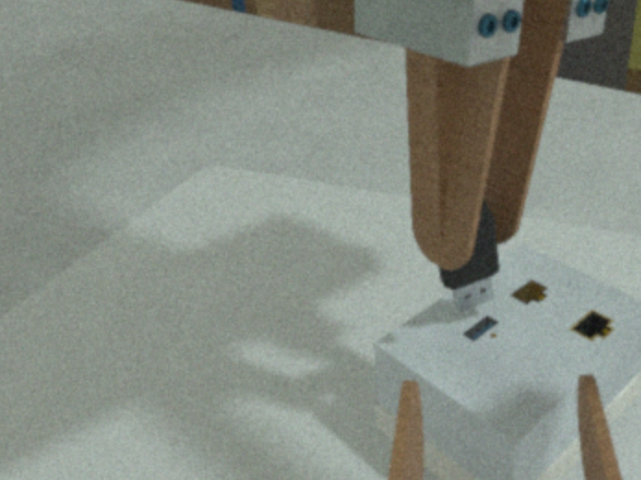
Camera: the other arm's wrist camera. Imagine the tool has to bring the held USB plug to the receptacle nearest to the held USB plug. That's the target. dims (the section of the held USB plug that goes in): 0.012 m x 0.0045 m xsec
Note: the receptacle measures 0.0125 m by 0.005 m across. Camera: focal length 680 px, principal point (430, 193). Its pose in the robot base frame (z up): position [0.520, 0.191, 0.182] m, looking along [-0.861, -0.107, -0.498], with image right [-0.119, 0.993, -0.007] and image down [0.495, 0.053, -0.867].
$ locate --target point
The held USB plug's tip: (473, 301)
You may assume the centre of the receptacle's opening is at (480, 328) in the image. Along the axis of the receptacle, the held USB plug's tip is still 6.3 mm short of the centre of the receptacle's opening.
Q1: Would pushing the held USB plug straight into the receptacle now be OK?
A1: Not yet. Tilt the held USB plug's back end 7° right and 7° farther from the camera, pivoting on its lower end. Turn it 26° counterclockwise, as seen from its back end. Shift the held USB plug 2.4 mm right and 5.1 mm closer to the camera. Then guide it straight in.

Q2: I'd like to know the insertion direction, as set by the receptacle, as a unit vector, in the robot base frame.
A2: [0.00, 0.00, -1.00]

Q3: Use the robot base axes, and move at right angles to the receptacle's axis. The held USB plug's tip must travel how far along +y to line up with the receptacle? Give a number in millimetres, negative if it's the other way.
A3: 2.6

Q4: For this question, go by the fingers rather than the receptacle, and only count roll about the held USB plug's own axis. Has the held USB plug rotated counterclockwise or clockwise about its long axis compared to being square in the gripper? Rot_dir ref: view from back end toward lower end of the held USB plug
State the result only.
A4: clockwise
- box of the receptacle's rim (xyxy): [461, 315, 499, 341]
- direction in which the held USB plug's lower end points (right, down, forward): [0.13, 0.79, 0.59]
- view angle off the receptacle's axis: 49°
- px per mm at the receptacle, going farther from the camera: 2.1
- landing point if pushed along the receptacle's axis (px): (473, 317)
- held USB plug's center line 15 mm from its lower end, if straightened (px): (475, 263)
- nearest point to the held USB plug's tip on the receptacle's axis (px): (481, 312)
